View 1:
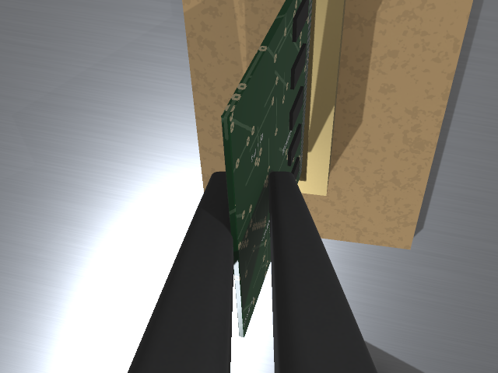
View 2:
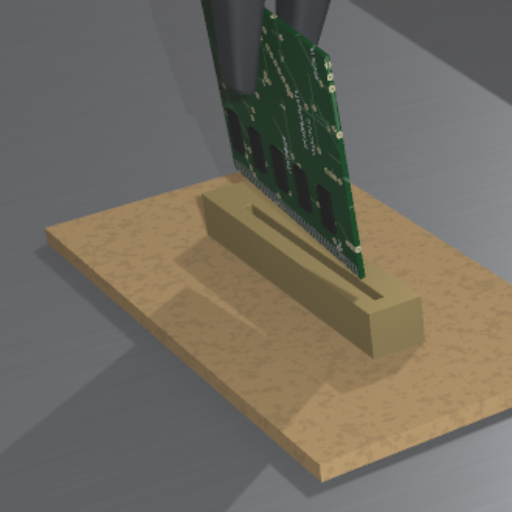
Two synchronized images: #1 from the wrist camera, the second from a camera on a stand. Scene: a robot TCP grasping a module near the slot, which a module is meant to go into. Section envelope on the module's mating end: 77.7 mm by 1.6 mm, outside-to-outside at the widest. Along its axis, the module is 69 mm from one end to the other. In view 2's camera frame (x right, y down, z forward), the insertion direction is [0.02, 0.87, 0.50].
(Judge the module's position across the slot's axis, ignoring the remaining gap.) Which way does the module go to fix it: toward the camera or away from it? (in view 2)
Toward the camera, 5 mm.
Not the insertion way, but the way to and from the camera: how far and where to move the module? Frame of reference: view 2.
5 mm closer to the camera
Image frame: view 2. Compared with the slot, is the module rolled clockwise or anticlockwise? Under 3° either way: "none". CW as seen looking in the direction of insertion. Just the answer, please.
none
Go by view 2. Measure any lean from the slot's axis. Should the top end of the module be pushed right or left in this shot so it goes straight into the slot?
Right.
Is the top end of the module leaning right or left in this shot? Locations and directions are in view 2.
Left.
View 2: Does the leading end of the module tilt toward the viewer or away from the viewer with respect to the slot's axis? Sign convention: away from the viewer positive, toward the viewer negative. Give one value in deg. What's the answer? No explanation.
7.0
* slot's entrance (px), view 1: [306, 89]
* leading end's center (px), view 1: [304, 83]
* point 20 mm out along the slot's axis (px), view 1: [298, 122]
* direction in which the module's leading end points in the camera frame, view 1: [0.29, -0.69, 0.66]
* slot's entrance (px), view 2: [309, 249]
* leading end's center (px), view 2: [297, 220]
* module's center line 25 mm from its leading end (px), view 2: [283, 146]
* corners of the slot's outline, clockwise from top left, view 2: [243, 207], [252, 204], [382, 296], [373, 299]
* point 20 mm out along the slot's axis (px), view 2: [302, 186]
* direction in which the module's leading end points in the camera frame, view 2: [0.05, 0.79, 0.61]
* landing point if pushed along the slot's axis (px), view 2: [300, 242]
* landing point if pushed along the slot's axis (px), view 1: [307, 72]
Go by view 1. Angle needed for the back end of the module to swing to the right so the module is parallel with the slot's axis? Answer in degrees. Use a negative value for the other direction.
4.7
